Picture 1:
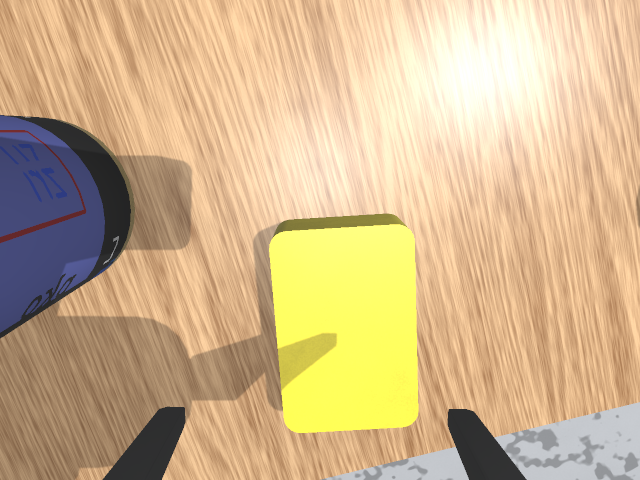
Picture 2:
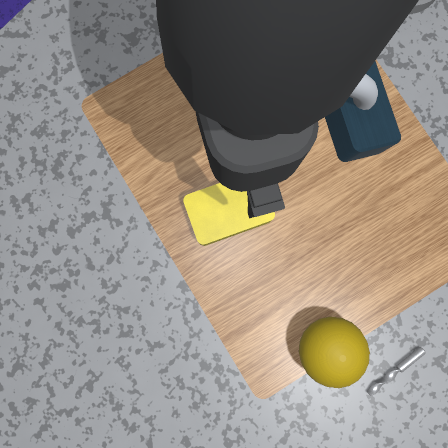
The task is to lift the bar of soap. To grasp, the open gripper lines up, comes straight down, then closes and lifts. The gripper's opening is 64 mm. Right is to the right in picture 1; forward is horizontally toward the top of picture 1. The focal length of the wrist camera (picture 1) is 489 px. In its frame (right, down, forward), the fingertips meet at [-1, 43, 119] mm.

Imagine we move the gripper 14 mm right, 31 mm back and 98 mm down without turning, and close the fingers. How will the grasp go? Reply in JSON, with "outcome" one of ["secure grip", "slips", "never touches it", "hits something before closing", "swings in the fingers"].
{"outcome": "secure grip"}

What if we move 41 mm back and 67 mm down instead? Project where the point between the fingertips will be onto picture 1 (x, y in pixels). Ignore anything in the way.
[317, 412]

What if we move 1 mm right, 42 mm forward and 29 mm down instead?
[321, 222]

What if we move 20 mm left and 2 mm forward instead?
[235, 408]
